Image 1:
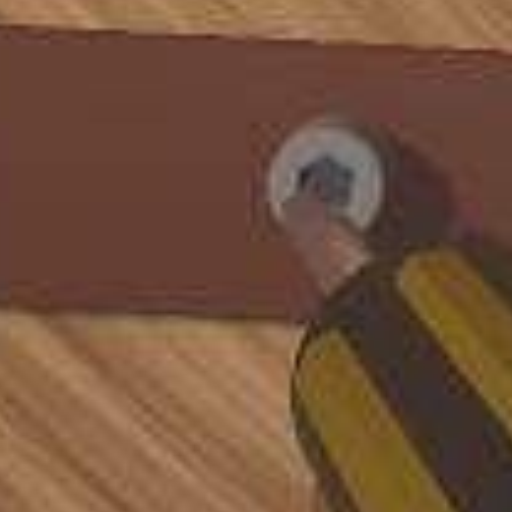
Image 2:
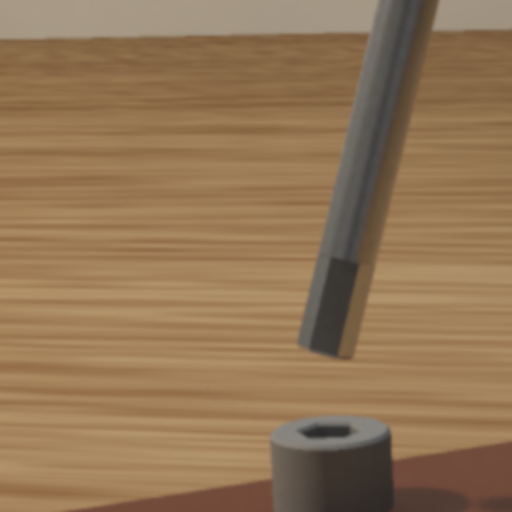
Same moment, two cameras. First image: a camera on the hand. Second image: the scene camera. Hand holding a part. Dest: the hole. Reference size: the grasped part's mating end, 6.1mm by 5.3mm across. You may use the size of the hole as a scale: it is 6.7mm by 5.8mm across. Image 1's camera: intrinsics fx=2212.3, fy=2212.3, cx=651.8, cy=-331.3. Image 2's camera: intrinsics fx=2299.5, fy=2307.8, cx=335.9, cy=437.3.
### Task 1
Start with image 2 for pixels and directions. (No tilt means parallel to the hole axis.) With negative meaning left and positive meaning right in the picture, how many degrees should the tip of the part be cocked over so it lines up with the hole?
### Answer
16.2°
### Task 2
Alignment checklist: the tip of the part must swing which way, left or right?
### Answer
right
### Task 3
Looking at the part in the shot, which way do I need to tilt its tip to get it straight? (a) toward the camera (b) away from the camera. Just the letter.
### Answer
b
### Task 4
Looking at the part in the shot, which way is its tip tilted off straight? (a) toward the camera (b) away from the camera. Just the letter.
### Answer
a
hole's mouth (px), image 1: x=325, y=187
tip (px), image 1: x=308, y=211
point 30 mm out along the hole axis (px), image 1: x=278, y=261
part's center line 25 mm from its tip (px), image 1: x=352, y=272
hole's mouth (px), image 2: x=330, y=430
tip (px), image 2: x=324, y=354
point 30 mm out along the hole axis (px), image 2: x=316, y=142
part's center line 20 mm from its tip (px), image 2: x=369, y=163
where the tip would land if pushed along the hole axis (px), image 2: x=328, y=432
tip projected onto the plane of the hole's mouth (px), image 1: x=320, y=193
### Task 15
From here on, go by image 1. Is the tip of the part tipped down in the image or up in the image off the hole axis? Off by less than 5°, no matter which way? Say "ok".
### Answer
ok
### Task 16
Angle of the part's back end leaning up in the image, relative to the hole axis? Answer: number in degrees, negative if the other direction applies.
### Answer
+0.4
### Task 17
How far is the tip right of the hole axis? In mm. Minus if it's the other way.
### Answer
-1
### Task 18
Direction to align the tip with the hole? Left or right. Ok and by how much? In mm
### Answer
1 mm right
